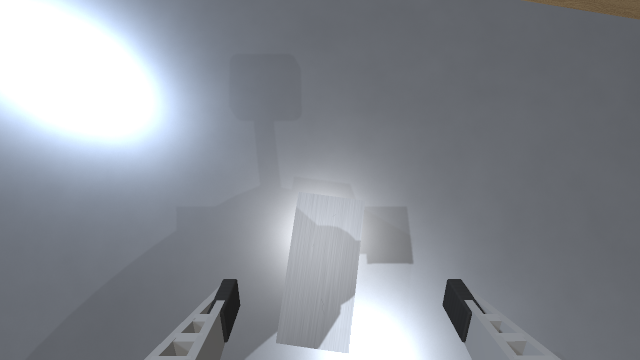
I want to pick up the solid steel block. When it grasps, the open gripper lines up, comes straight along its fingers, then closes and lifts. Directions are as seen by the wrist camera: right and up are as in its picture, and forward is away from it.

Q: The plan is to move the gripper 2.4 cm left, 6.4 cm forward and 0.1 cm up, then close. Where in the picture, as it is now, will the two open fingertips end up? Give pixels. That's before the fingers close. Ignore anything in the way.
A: (230, 252) and (367, 252)

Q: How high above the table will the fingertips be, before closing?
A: 1.2 cm

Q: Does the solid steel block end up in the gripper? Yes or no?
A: Yes

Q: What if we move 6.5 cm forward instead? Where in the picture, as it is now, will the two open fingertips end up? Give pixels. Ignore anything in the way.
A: (266, 254) and (402, 254)

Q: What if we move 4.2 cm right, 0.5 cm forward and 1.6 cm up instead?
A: (331, 254) and (529, 254)
